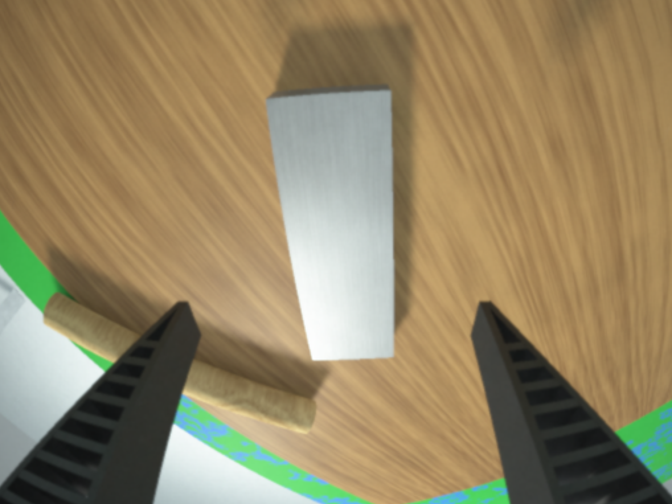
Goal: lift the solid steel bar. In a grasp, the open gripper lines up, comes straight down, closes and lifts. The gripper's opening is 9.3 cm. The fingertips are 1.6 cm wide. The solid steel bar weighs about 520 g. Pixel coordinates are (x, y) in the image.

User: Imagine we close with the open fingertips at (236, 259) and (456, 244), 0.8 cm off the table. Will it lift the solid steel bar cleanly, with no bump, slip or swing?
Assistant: Yes.
